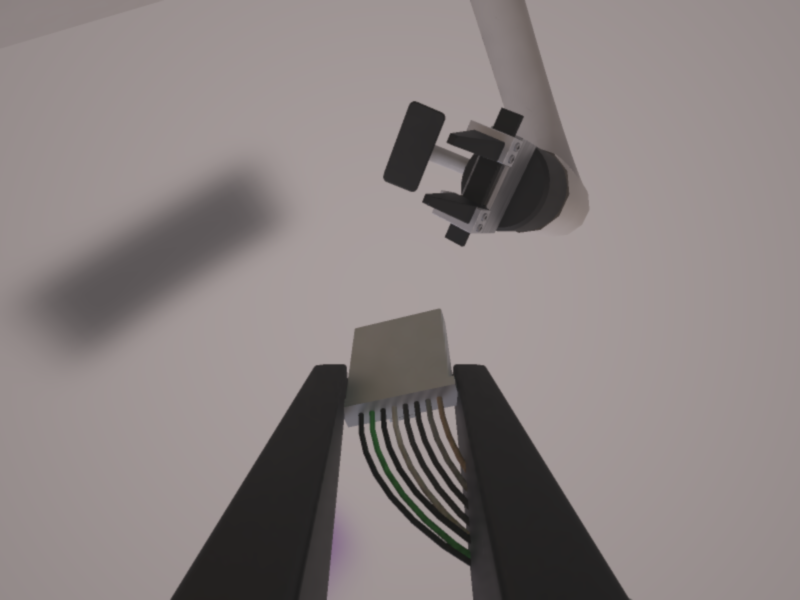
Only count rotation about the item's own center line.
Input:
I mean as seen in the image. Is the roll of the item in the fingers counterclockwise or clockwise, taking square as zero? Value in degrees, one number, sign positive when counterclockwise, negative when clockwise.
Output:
16.3

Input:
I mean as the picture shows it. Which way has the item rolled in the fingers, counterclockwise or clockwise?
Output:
counterclockwise

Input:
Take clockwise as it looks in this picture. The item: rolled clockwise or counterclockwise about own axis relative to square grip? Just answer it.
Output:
counterclockwise
